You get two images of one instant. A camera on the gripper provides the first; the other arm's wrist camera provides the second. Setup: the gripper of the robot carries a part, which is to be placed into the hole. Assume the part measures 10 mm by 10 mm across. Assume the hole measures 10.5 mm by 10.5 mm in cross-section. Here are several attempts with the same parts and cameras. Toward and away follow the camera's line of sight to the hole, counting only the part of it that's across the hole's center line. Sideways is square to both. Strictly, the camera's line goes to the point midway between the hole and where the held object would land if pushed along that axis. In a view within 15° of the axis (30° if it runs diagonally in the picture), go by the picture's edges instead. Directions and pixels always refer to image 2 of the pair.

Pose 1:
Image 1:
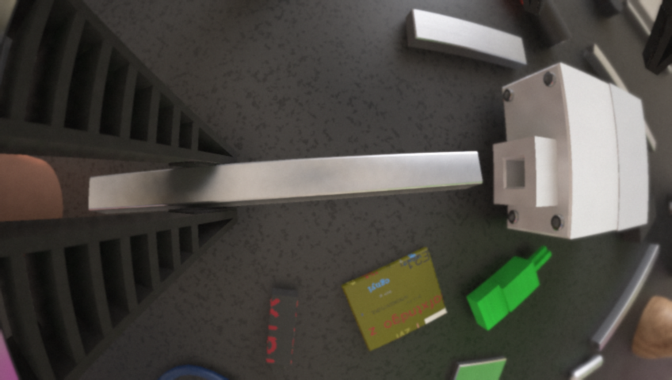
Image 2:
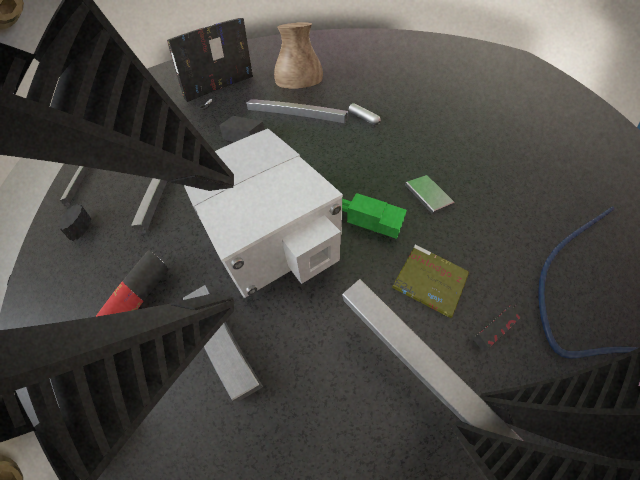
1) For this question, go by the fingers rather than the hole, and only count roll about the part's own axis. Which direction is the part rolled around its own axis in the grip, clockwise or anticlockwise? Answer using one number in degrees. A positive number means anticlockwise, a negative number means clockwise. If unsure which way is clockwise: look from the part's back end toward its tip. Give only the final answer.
10
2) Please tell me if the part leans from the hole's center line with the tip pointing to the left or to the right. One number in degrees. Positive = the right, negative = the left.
-3
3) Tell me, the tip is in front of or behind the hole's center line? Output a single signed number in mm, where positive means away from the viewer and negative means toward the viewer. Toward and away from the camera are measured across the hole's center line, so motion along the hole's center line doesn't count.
-4.5
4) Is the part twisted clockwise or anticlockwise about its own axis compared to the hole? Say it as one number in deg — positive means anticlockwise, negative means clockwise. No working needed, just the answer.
10

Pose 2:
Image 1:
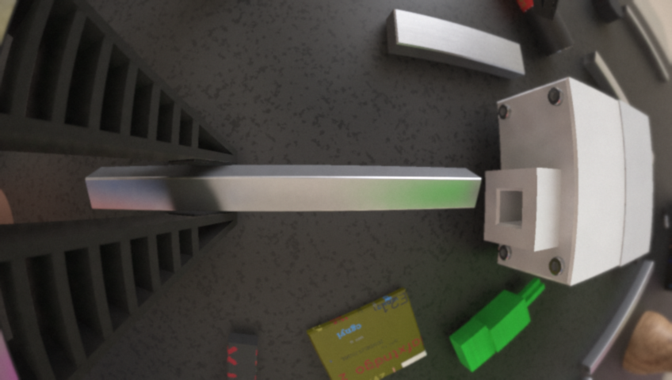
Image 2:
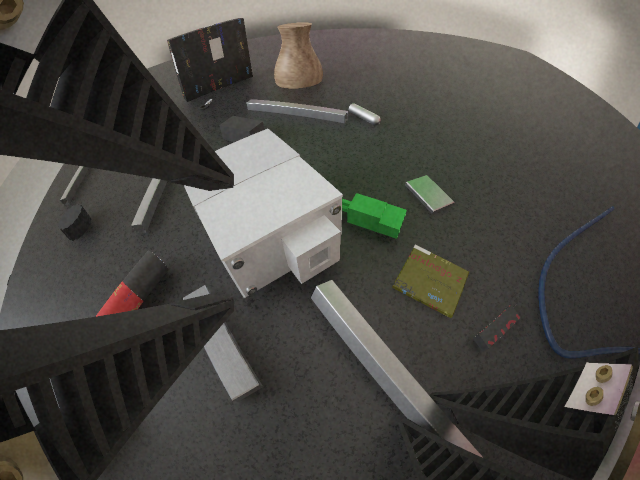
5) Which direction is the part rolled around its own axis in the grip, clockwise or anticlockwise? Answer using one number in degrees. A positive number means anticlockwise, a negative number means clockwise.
-22
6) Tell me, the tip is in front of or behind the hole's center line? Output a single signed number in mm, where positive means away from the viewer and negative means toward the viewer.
6.8
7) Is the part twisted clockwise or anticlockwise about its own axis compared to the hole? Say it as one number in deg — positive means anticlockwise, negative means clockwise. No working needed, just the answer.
-22

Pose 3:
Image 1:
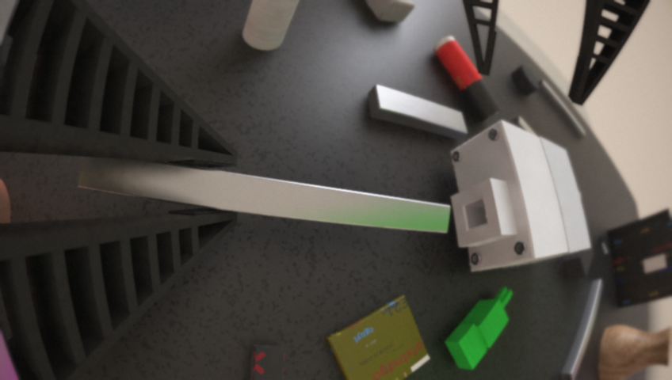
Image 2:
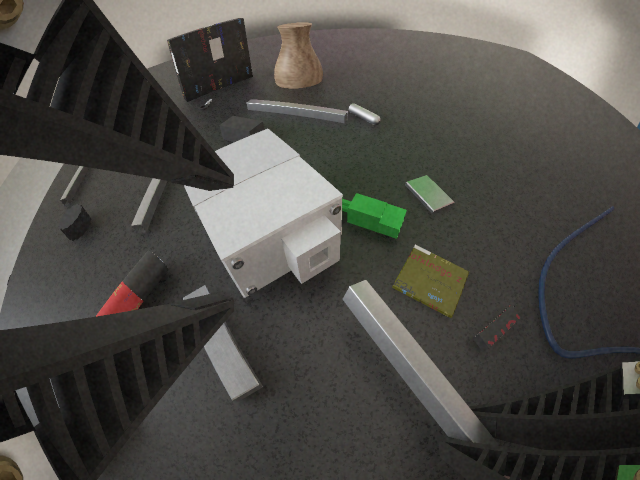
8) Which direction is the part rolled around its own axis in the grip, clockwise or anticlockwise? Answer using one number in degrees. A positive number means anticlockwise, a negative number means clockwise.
-1
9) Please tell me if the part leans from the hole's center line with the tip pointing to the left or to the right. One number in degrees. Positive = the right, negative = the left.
3
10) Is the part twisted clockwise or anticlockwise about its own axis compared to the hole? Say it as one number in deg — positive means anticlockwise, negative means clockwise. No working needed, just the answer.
-20

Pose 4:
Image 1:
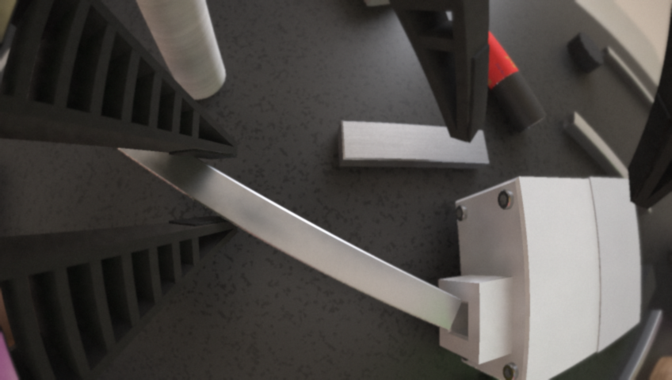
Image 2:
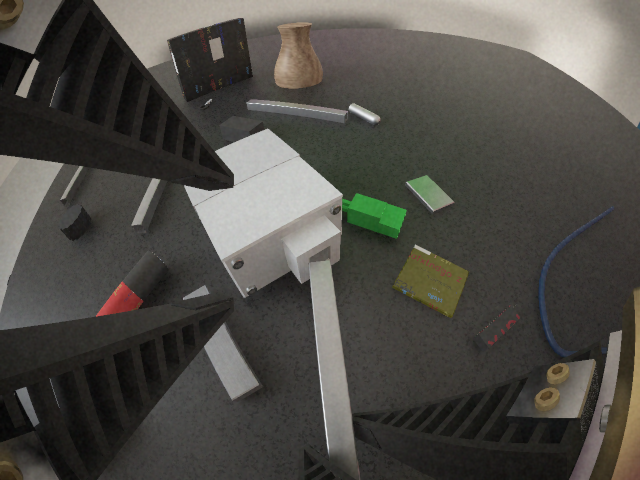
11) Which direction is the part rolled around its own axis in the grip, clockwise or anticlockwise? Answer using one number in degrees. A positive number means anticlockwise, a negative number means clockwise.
14
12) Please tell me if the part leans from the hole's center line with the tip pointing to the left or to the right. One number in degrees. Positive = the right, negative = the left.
27
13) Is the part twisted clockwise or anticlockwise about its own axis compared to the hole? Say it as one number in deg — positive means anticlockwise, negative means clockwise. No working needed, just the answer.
0

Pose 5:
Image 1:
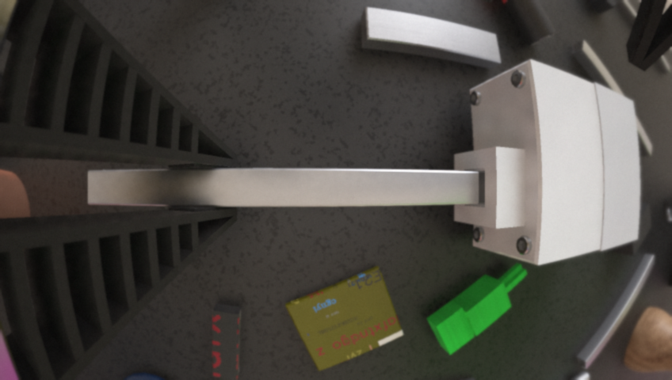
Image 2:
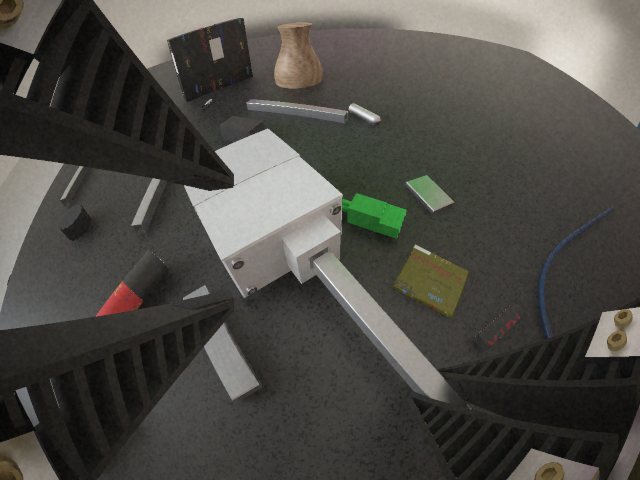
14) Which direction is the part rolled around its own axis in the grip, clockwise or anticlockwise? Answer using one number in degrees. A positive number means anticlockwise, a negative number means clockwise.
0
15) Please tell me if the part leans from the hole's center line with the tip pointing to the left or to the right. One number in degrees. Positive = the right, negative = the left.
0
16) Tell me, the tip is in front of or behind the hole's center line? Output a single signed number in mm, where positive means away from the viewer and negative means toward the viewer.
0.0
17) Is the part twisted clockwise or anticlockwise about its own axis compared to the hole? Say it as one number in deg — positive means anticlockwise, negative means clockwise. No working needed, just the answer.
0
